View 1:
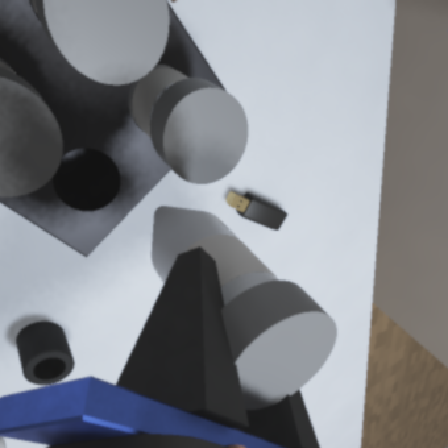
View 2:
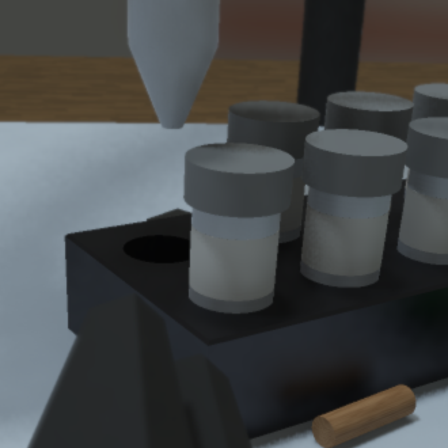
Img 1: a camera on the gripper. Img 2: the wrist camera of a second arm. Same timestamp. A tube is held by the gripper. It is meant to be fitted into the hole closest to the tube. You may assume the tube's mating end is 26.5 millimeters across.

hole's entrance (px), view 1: [88, 181]
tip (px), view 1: [162, 214]
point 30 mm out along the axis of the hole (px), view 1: [108, 214]
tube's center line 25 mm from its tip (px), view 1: [192, 250]
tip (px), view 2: [172, 126]
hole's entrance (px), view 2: [161, 248]
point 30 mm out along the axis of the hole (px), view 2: [163, 163]
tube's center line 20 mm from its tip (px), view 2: [173, 57]
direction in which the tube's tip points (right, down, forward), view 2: [-0.03, 0.85, 0.52]
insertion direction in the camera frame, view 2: [-0.04, 0.86, 0.51]
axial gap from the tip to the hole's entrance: 46.0 mm
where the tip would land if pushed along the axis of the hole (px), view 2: [168, 266]
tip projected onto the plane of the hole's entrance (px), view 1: [123, 164]
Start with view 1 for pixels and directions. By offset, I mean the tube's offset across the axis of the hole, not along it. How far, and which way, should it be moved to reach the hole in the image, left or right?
15.7 mm left
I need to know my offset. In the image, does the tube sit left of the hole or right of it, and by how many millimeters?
Right of it, 15.7 mm
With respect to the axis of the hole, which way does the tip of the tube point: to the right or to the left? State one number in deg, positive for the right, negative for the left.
-1
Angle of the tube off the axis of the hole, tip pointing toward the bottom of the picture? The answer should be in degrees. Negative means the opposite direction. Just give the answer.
-1
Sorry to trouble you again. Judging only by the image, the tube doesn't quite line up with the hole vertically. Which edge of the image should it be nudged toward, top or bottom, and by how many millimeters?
Bottom, 3.7 mm
